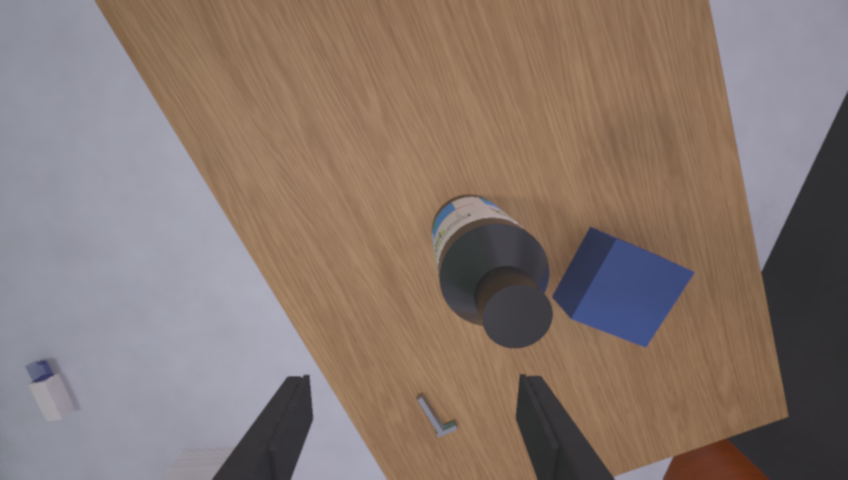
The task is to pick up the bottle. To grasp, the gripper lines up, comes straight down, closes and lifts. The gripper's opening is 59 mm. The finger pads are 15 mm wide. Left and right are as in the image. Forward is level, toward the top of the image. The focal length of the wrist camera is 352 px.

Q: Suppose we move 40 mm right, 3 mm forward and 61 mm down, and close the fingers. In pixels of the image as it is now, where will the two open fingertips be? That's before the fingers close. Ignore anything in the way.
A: (438, 295) and (567, 296)

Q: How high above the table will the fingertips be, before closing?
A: 122 mm

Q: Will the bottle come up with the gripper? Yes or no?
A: Yes
